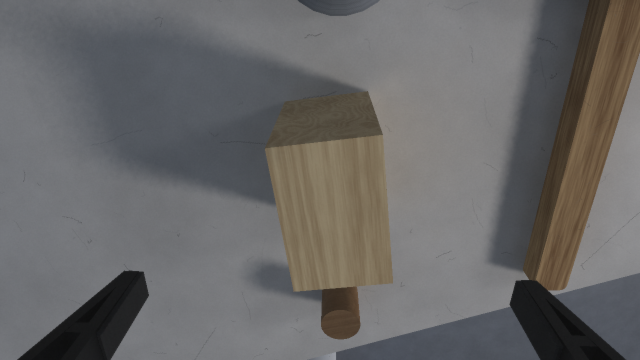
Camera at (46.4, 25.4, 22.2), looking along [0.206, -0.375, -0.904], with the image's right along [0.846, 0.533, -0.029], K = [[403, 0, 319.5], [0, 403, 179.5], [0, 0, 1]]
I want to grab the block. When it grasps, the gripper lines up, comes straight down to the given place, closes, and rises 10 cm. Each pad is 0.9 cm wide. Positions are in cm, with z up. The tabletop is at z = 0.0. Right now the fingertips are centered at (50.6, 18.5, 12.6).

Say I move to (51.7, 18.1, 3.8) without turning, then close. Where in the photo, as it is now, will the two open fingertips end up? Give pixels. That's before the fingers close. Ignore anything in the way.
(234, 185) and (451, 189)

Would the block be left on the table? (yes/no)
no

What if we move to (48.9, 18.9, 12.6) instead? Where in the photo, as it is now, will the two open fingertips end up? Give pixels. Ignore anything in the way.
(94, 249) and (473, 257)

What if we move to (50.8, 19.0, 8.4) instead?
(200, 207) and (480, 212)
